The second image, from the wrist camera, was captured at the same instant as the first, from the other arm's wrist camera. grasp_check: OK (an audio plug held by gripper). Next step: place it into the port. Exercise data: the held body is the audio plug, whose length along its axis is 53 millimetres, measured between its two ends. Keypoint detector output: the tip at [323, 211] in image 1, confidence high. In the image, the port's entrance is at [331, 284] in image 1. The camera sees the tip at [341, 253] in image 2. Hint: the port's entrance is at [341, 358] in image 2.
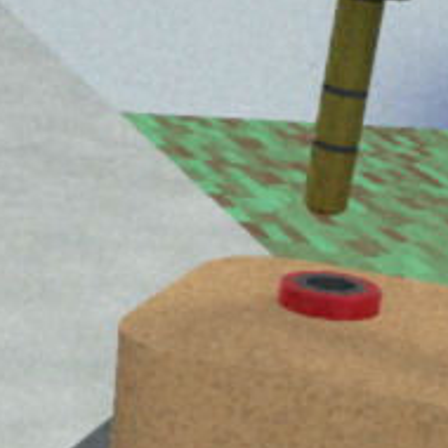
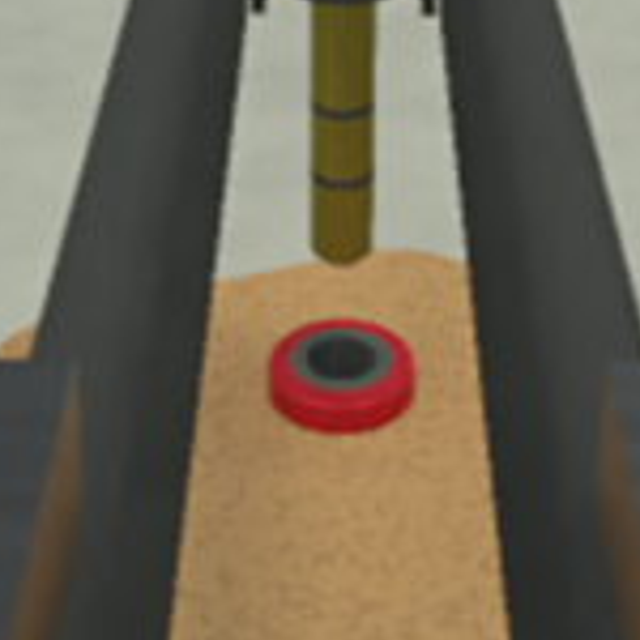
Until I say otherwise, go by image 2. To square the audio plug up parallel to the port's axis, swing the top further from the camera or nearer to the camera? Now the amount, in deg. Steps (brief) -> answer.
If it were straight, the audio plug would be seen about 59° from end-on
It's seen about 55° from end-on
Its top leans 59 - 55 = 4° nearer to the camera, so its tip points further from the camera
Answer: Further, 4°
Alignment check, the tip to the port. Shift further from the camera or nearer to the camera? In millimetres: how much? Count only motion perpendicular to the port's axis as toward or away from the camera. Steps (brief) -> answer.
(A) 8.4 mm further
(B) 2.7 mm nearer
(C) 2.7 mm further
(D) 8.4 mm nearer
Image 2: tip at [341, 253], port at [341, 358]
Image 1: tip at [323, 211], port at [331, 284]
Let g be the gap along the axis, d the offset away from image 2's camera, and s the offset to the right in image 2
s ≈ 0.0 mm
In image 2 it looks 9.6 mm out along the axis: 0.83 g + 0.56 d = 9.6
In image 1 it looks -2.2 mm across the axis (right is positive): -0.83 d + 0.56 s = -2.2
Solving: g = 9.8 mm, d = 2.7 mm
Answer: B
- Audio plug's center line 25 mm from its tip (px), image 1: [356, 28]
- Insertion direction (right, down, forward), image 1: [-0.11, 0.90, 0.41]
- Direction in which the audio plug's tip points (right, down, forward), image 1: [-0.16, 0.88, 0.45]
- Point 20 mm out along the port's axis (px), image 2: [342, 170]
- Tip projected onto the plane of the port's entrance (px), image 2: [341, 342]
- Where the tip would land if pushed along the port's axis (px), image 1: [315, 279]
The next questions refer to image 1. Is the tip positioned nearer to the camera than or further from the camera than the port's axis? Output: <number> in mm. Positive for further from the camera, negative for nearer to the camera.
1.5
